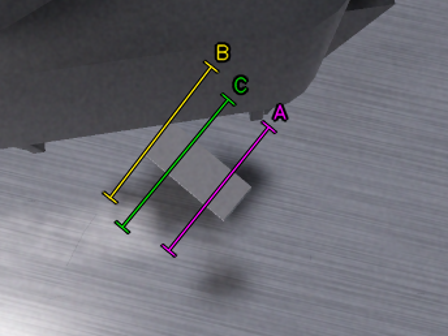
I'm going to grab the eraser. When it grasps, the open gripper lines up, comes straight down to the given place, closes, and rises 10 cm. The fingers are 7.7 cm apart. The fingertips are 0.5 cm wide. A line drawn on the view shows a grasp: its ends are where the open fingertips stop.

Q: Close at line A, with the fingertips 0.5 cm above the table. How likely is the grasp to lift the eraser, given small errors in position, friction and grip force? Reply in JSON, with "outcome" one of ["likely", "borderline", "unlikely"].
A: {"outcome": "likely"}
